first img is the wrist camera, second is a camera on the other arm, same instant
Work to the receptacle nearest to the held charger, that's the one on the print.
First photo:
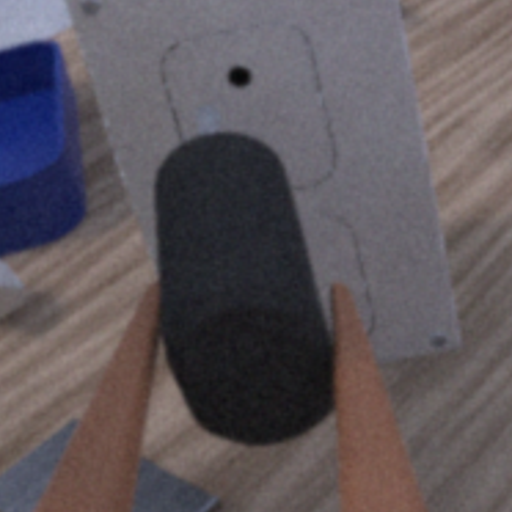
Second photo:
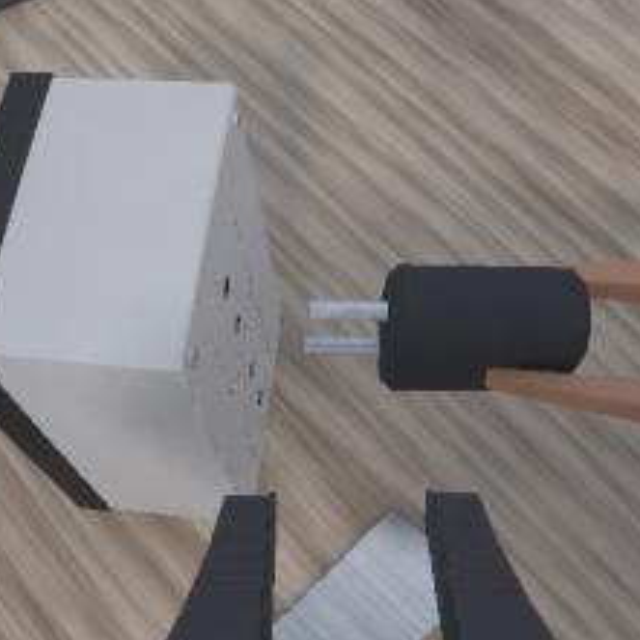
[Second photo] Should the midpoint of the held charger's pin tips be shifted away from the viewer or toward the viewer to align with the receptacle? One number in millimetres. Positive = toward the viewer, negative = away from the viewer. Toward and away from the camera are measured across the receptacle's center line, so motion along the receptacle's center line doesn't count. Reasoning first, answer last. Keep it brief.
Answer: The second photo: tip at (305, 327), receptacle at (232, 306)
The first photo: tip at (220, 152), receptacle at (250, 116)
Let g be the gap along the axis, d the offset away from the second photo's camera, and s the offset downward in the second photo
s ≈ 3.6 mm
In the second photo it looks 16.7 mm out along the axis: 0.98 g + 0.19 d = 16.7
In the first photo it looks -5.2 mm across the axis (right is positive): 0.69 d - 0.73 s = -5.2
Solving: g = 17.8 mm, d = -3.7 mm
Answer: -3.7
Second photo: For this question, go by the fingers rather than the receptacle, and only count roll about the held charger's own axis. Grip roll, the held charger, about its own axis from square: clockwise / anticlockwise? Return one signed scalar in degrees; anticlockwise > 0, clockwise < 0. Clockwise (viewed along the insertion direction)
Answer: 12
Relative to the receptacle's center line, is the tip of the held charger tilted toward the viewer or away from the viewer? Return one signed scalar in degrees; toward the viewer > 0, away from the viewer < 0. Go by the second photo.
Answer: 9
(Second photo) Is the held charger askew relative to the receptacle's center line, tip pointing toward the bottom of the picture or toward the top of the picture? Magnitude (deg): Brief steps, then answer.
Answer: Tip at (305, 327)
50 mm back along its center line: (521, 330)
If it were straight, that would be at (526, 345)
The difference has a component of 15.2 px toward the top of the picture
At about 4.39 px/mm, that's 15.2 / 4.39 = 3.5 mm
Its rear end leans asin(3.5 / 50) = 4° that way, so its tip points toward the bottom of the picture
Answer: Down, 4 degrees
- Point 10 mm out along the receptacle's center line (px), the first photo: (247, 137)
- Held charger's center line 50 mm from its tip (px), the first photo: (248, 326)
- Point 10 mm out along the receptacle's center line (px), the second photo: (274, 309)
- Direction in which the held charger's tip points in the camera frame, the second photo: [-1.00, -0.01, -0.07]
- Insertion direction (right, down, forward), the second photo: [-0.99, -0.08, 0.09]
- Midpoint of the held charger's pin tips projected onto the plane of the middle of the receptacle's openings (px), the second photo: (227, 321)
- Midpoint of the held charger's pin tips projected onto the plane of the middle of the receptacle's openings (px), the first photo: (225, 112)
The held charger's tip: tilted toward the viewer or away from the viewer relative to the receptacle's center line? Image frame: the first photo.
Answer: Toward
